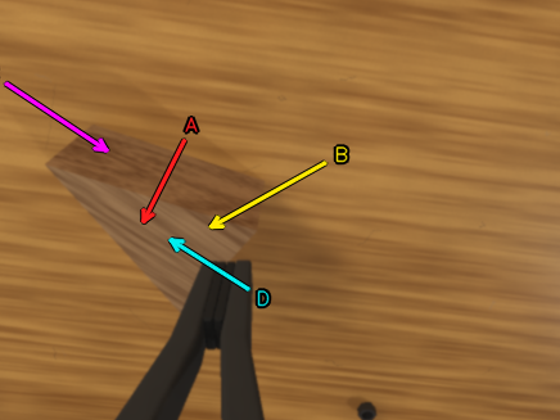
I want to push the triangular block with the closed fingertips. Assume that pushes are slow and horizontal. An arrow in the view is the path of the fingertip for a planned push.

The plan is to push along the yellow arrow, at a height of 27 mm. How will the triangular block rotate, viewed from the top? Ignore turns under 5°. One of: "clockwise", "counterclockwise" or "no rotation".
clockwise

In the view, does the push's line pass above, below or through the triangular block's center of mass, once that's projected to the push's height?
Below it
